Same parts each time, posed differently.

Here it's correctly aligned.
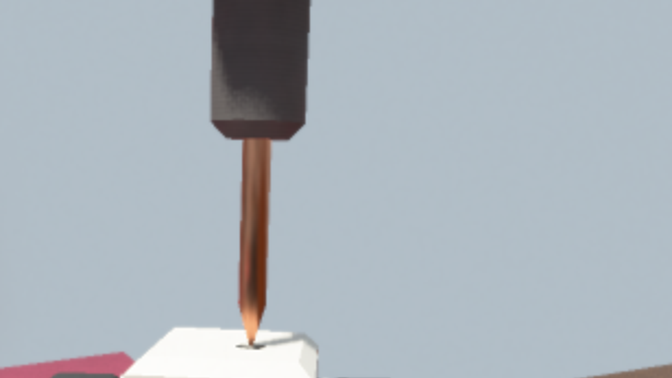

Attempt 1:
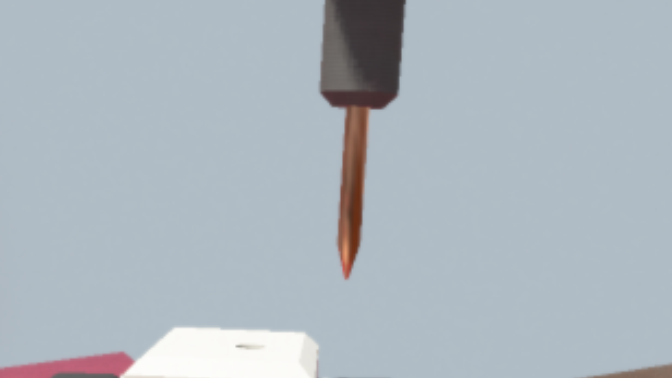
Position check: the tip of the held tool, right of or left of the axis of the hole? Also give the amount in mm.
14 mm right
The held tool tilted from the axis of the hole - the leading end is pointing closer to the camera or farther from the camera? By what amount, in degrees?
1° farther
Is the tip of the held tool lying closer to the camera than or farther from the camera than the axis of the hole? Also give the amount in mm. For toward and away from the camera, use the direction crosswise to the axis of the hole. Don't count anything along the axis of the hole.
29 mm farther
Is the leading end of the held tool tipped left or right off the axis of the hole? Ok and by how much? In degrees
1° left
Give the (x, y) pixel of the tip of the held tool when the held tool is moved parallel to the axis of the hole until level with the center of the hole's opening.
(344, 319)
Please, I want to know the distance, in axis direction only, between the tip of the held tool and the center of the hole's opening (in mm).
7

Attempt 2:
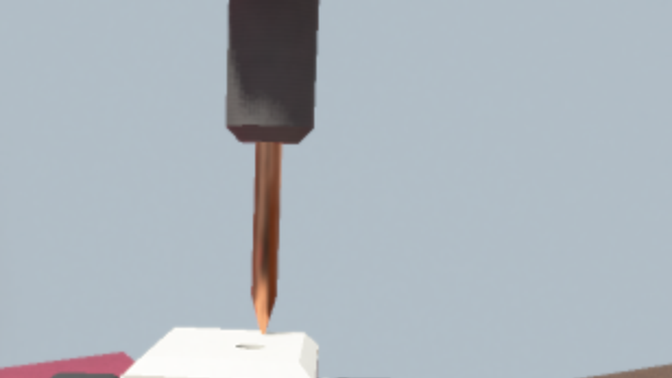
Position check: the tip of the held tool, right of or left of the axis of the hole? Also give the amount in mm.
2 mm right
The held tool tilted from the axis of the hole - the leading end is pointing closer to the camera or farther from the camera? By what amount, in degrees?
0°
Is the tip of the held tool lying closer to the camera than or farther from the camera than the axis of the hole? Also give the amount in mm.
10 mm farther
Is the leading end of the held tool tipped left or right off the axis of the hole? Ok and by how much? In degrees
0°
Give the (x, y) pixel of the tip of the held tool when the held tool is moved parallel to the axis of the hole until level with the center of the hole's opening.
(262, 335)
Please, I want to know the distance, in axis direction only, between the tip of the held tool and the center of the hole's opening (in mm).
0

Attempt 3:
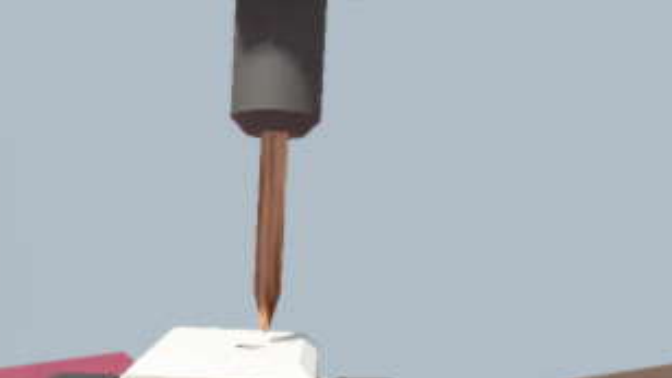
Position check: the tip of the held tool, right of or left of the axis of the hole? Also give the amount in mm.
2 mm right
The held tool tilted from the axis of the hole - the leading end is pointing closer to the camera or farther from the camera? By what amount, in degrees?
7° closer
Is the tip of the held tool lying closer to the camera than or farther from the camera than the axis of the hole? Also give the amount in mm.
3 mm farther
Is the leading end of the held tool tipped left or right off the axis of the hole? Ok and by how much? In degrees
1° left
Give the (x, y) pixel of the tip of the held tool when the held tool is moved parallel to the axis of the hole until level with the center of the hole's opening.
(265, 343)
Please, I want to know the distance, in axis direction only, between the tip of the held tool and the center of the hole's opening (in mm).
1

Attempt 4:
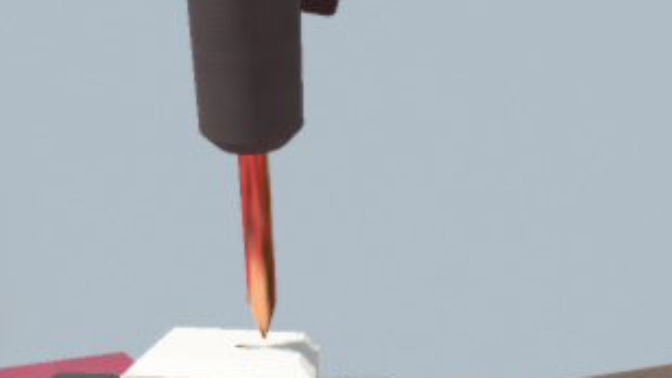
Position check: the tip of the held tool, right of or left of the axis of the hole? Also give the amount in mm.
2 mm right
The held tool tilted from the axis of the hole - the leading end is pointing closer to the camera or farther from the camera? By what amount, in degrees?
22° farther
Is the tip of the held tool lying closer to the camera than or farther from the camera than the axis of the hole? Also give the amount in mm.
0 mm
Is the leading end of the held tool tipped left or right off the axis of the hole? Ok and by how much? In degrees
5° right
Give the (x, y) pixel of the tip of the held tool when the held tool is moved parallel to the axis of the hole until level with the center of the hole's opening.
(264, 347)
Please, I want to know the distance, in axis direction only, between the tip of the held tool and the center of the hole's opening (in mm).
1

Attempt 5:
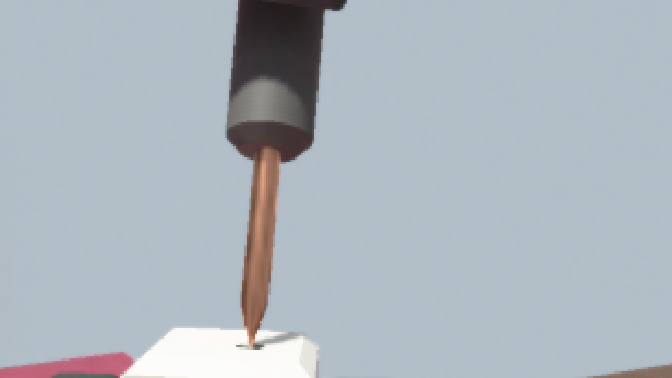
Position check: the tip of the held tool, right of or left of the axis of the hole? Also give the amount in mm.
0 mm
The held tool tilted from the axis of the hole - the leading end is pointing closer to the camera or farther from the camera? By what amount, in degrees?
19° closer
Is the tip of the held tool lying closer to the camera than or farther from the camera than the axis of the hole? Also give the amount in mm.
0 mm
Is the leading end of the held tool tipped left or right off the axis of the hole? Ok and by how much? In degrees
3° left
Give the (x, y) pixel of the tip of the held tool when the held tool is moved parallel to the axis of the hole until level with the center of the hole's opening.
(250, 346)
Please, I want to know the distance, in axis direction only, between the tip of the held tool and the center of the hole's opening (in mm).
0

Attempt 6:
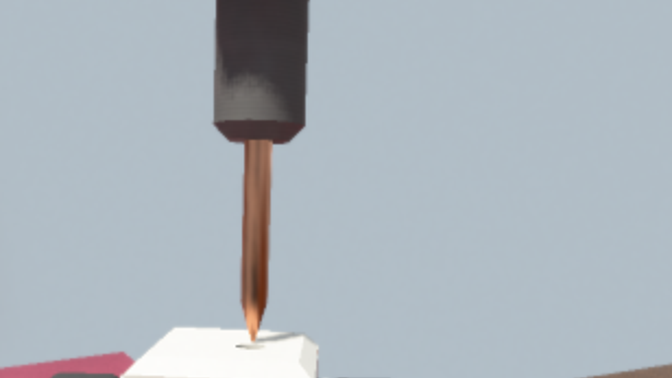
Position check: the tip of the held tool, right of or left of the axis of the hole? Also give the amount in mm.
0 mm
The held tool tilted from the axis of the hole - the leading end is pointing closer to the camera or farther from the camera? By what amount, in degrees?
4° closer
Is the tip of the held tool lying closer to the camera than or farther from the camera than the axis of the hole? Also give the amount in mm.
3 mm farther
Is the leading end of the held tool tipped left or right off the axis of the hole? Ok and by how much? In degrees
0°
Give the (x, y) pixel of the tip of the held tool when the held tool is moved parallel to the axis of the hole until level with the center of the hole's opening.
(252, 342)
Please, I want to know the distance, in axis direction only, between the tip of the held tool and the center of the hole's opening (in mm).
0

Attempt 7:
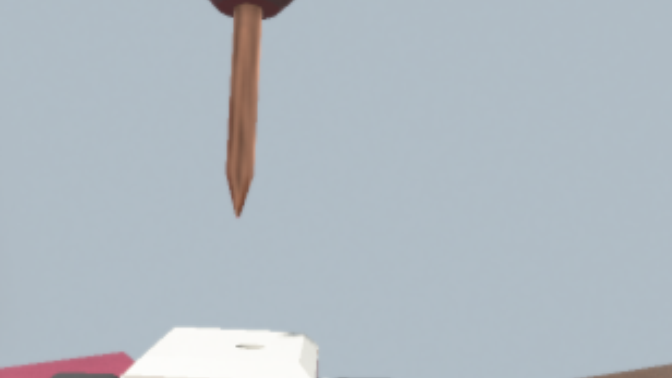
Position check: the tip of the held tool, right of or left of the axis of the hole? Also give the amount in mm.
2 mm left
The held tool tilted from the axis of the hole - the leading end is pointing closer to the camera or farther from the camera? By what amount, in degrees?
10° closer
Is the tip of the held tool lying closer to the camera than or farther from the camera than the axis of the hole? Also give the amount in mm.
0 mm
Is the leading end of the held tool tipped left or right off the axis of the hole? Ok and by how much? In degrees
1° left
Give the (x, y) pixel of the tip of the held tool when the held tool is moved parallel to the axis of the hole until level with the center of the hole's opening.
(234, 345)
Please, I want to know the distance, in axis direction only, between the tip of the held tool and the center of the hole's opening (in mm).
17
